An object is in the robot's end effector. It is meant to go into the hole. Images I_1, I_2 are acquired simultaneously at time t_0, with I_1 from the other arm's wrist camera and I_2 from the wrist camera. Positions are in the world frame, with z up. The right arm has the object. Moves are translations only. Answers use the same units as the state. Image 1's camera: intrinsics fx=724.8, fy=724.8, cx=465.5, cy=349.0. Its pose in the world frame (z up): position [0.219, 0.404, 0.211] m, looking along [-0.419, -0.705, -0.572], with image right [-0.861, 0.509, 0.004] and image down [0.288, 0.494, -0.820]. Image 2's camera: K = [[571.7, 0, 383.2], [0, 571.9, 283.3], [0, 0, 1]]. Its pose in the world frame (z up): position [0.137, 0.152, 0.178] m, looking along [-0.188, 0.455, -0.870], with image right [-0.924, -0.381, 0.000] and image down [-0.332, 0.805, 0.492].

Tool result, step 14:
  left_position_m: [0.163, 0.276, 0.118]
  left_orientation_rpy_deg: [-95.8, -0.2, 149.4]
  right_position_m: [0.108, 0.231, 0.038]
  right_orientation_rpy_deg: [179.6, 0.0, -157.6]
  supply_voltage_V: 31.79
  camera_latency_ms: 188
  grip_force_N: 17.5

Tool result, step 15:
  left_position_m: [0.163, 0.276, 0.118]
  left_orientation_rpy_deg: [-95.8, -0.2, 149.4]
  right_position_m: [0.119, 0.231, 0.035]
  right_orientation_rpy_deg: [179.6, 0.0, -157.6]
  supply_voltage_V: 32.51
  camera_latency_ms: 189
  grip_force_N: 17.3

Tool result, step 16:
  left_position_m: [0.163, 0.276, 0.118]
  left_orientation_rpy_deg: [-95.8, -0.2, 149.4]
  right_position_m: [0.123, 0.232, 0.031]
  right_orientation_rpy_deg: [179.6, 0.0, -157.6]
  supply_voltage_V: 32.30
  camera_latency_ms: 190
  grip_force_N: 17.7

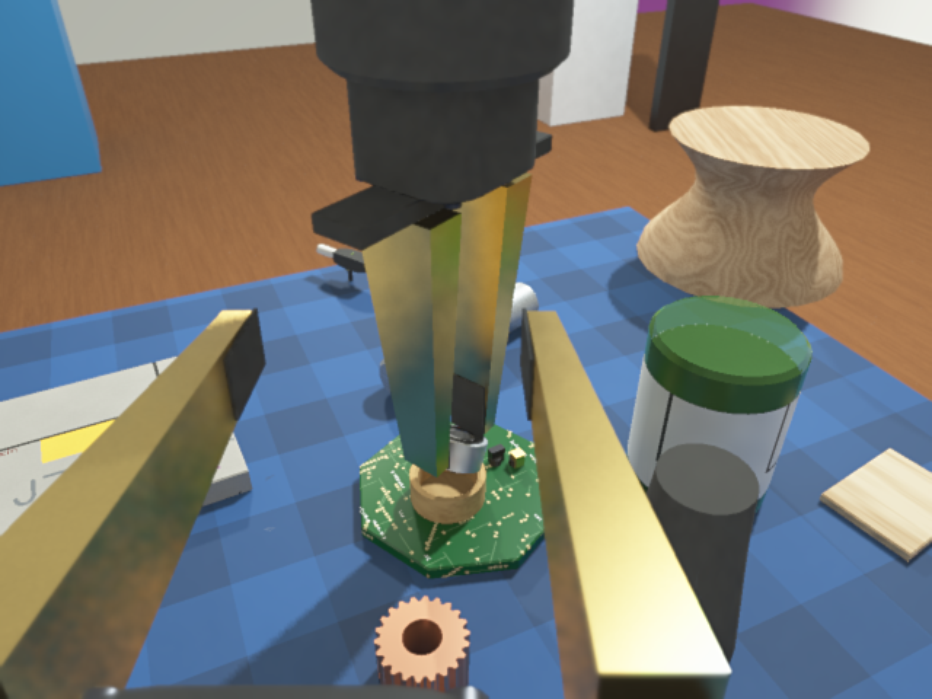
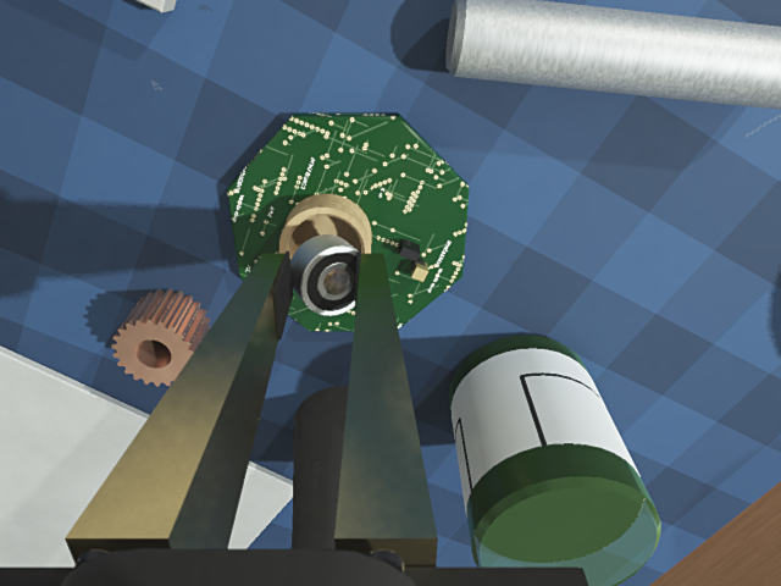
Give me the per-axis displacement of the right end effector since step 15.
[0.004, 0.001, -0.004]
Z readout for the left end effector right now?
0.118
